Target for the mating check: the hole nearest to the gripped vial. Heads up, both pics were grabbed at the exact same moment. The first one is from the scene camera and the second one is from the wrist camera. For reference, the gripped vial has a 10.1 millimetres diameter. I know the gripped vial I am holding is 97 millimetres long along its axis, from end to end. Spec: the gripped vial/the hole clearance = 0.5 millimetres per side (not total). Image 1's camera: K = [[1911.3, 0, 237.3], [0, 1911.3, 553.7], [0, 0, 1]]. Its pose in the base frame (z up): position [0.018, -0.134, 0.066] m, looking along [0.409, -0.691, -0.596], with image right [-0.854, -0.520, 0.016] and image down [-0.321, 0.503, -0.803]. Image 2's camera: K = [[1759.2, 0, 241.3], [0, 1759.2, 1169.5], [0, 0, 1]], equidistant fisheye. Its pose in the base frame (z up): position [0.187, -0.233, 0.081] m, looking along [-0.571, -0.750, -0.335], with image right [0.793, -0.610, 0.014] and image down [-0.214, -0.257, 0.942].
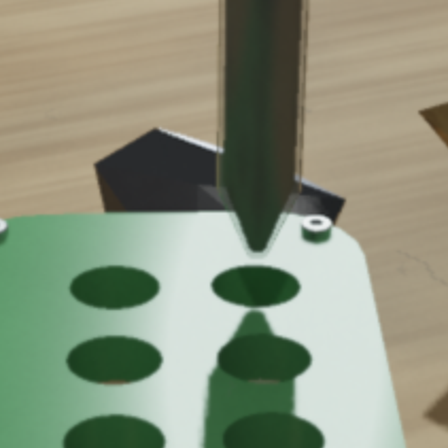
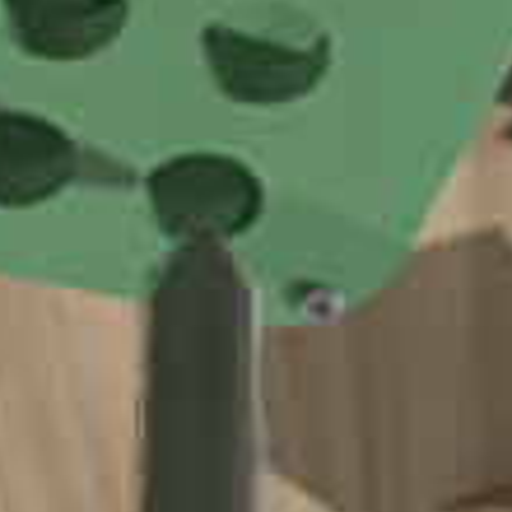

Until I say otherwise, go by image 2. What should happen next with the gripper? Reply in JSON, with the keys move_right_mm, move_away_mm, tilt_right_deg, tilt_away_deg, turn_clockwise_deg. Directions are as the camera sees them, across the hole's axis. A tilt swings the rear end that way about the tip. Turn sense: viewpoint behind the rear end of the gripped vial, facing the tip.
{"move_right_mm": -0.1, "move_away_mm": -0.1, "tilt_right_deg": 1, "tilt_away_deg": 0, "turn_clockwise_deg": 0}
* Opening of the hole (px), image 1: [255, 285]
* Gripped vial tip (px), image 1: [257, 254]
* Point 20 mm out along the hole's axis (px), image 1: [259, 133]
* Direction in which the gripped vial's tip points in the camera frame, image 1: [-0.02, 0.80, 0.61]
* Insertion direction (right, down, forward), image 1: [-0.02, 0.80, 0.60]
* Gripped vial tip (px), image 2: [201, 229]
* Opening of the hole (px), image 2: [201, 199]
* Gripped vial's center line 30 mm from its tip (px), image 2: [197, 472]
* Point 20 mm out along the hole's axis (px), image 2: [200, 348]
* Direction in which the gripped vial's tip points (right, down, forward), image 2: [0.00, -0.94, 0.34]
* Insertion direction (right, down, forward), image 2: [-0.01, -0.94, 0.33]
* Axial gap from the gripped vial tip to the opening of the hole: 4.2 mm
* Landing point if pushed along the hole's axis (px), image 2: [201, 200]
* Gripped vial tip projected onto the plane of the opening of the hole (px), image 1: [256, 285]

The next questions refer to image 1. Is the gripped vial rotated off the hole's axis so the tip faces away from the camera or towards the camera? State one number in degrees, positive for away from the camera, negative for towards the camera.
1

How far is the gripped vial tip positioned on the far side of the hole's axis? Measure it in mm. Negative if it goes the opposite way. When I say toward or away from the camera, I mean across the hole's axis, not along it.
0.1
